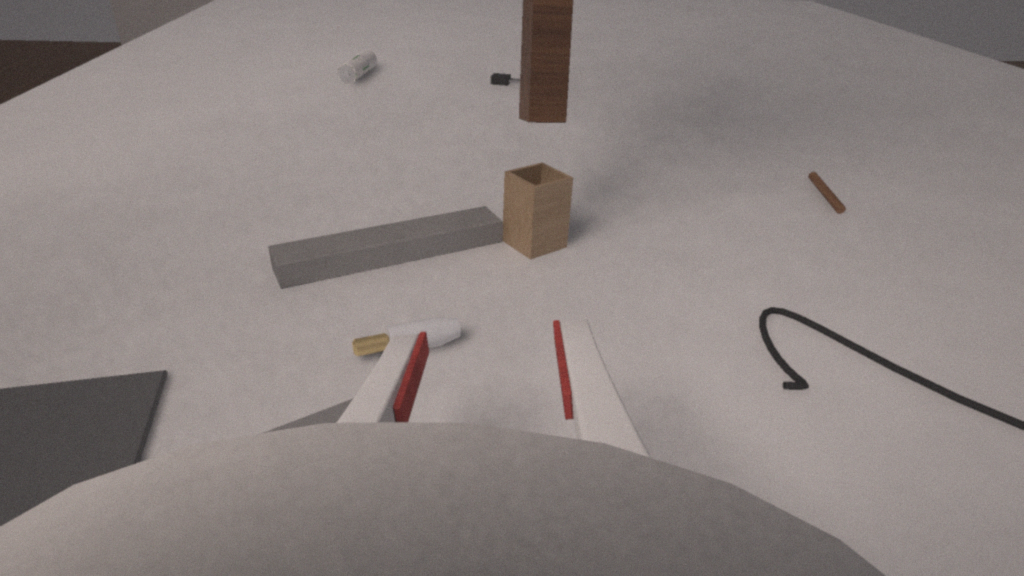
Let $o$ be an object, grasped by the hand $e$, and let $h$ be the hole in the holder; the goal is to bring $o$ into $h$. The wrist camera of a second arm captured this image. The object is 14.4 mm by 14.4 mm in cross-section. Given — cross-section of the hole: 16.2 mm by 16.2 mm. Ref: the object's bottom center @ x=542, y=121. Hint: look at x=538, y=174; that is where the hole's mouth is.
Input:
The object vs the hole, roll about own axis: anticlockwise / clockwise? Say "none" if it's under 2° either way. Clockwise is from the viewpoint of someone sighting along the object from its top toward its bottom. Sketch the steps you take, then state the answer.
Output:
Across its bottom, its midline runs from x=524, y=120 to x=559, y=121
Matched to the hole, that would run from x=527, y=121 to x=555, y=120
So it's rolled about 23° clockwise
=> clockwise
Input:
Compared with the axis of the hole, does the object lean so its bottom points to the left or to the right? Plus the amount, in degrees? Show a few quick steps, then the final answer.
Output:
Bottom at x=542, y=121
30 mm back along its center line: x=546, y=35
If it were straight, that would be at x=547, y=36
The difference has a component of 1.4 px to the left
At about 2.81 px/mm, that's 1.4 / 2.81 = 0.5 mm
Its top leans asin(0.5 / 30) = 1° that way, so its bottom points to the right
=> 1° right
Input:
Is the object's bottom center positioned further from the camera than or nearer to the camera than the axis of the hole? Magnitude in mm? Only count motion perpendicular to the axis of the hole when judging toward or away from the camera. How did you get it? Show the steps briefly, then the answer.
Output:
Bottom at x=542, y=121, hole at x=538, y=174
Gap along the axis ≈ 21.1 mm
Pushed straight in, it lands at x=538, y=173
Its miss has a component of 0.5 px further from the camera
Scale that way ≈ 0.95 px/mm
Offset = 0.5 / 0.95 = 0.5 mm
=> 0.5 mm further
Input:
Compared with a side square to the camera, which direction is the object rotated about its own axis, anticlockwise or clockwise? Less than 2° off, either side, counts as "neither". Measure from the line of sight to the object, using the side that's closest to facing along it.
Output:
anticlockwise
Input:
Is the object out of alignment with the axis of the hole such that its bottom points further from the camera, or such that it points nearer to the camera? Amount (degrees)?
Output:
12° nearer
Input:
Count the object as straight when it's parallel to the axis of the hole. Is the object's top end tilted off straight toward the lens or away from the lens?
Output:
Away from the lens, 12 degrees.
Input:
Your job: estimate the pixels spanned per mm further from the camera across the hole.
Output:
1.0
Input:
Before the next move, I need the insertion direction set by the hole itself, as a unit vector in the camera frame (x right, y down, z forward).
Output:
[-0.04, 0.85, 0.53]
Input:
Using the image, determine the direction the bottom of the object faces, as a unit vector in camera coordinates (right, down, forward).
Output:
[-0.03, 0.94, 0.34]
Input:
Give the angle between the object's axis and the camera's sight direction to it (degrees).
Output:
85
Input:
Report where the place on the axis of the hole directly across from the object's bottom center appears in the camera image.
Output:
x=542, y=121
